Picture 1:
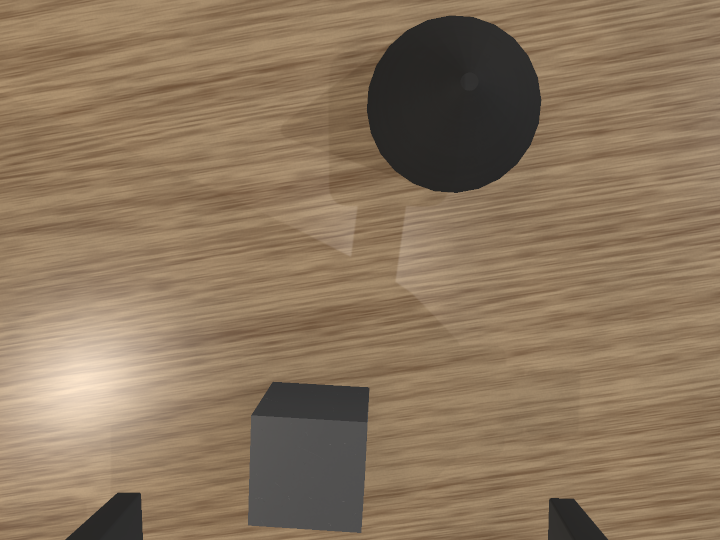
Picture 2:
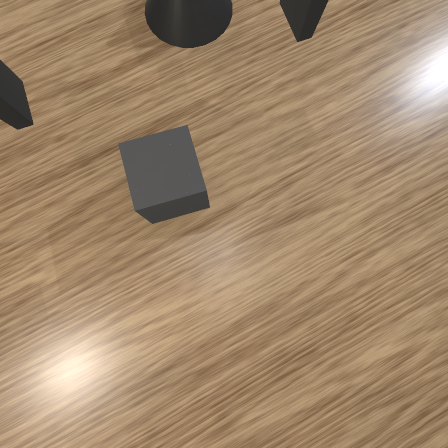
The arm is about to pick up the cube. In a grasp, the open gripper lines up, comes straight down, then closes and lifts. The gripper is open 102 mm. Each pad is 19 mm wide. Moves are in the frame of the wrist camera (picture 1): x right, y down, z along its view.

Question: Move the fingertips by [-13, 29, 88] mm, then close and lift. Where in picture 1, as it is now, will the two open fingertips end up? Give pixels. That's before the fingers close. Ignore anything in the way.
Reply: [191, 503] and [443, 507]

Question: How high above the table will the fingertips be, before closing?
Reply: 17 mm

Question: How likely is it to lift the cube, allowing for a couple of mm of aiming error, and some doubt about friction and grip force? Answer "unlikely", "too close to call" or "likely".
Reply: likely

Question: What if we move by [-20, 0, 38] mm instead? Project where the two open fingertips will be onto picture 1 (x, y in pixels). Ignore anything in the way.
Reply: [122, 475] and [443, 479]

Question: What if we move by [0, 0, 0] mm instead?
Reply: [142, 527] and [548, 533]
